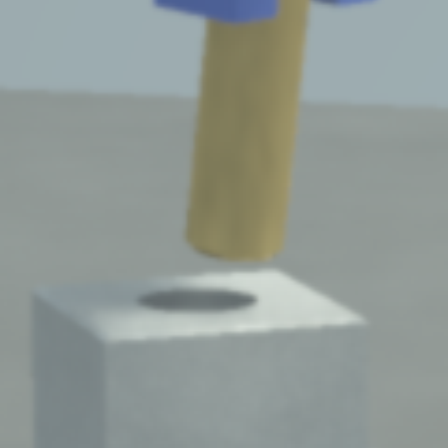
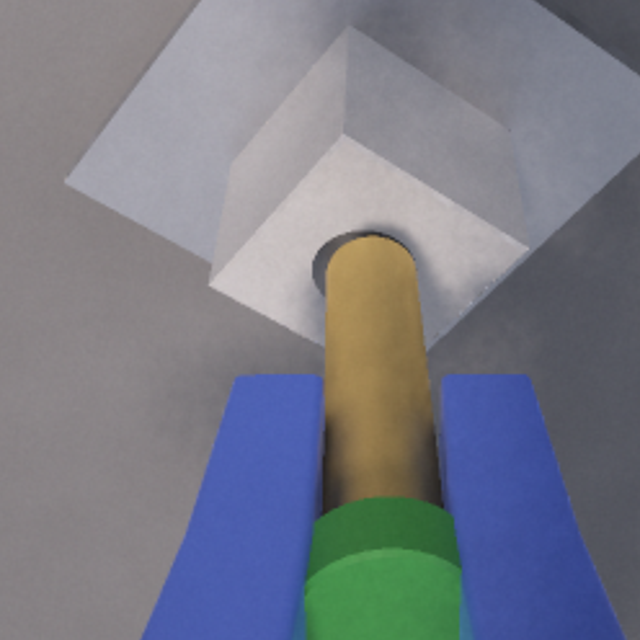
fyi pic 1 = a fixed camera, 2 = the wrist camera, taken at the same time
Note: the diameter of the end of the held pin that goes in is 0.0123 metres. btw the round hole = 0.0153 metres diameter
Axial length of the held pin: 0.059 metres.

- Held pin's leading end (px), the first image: x=233, y=249
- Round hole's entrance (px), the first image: x=197, y=300
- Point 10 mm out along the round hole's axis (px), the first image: x=196, y=222
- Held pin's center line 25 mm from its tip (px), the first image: x=253, y=56
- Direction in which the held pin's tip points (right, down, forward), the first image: [-0.15, 0.94, 0.29]
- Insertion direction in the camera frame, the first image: [-0.03, 0.98, 0.20]
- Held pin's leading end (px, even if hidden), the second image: x=371, y=271
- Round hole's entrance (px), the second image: x=363, y=271
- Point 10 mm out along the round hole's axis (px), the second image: x=363, y=319
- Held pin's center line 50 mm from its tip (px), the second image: x=384, y=553
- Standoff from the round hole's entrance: 7.4 mm
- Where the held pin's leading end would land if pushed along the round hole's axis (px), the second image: x=371, y=236
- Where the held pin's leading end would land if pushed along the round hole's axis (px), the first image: x=234, y=307
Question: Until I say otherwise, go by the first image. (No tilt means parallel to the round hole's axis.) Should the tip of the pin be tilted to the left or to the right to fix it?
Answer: The tip should be tilted to the right.
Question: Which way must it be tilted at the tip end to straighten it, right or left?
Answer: right
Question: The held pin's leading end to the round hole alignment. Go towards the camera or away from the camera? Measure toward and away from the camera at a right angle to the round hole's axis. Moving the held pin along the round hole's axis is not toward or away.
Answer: Away
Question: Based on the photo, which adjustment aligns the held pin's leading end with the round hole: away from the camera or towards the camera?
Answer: Away
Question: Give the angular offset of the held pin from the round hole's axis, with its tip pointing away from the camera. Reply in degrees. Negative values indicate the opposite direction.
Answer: 7
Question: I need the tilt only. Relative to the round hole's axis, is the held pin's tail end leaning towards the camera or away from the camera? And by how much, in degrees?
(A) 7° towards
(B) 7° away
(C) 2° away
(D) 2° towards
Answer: A
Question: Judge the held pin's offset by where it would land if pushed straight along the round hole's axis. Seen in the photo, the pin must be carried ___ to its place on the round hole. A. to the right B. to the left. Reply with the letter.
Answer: B
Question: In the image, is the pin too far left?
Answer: No
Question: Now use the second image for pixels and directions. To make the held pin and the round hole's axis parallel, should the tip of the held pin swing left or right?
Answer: Right
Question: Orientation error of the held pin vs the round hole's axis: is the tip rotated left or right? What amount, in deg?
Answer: Left, 2°
